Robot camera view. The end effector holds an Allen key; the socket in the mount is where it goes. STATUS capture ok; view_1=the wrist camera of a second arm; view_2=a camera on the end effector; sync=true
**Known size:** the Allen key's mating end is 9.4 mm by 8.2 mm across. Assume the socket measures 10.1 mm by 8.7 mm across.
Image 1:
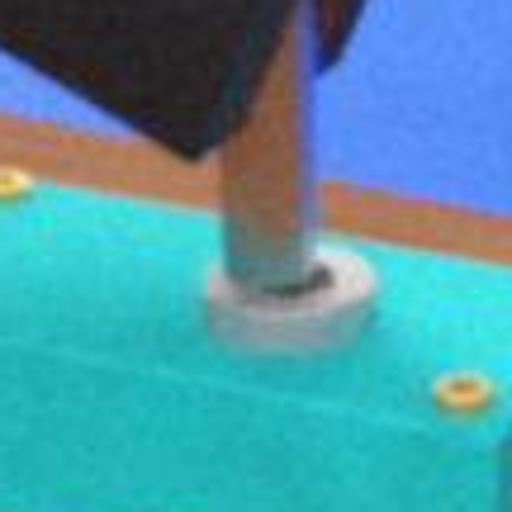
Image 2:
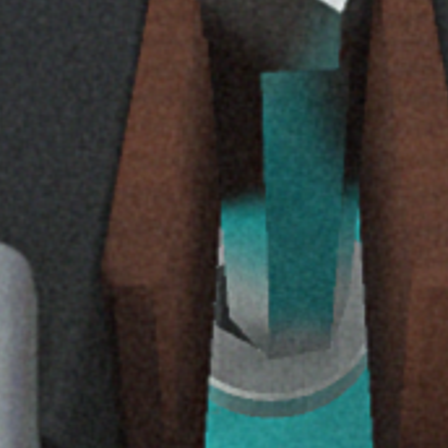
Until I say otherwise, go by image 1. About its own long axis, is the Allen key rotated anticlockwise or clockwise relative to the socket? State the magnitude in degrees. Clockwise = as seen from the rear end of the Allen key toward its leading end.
18 degrees clockwise

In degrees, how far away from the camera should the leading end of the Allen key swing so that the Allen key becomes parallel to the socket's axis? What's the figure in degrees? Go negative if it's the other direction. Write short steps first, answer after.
If it were straight, the Allen key would be seen about 66° from end-on
It's seen about 66° from end-on
Its rear end leans 66 - 66 = 0°
=> 0
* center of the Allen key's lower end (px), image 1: [270, 274]
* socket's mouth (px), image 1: [289, 277]
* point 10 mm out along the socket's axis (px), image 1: [287, 180]
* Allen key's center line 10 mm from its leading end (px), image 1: [268, 178]
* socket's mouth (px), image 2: [271, 296]
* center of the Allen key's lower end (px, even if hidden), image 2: [289, 309]
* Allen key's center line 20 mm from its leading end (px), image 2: [290, 181]
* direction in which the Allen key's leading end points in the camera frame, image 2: [0.03, 0.60, 0.80]
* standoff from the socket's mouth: 0.5 mm
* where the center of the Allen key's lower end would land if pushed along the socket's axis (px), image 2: [289, 312]
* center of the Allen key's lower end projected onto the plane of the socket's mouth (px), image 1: [270, 280]

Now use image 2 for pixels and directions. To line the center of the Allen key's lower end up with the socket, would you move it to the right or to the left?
left

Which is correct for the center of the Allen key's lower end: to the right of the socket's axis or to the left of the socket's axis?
right
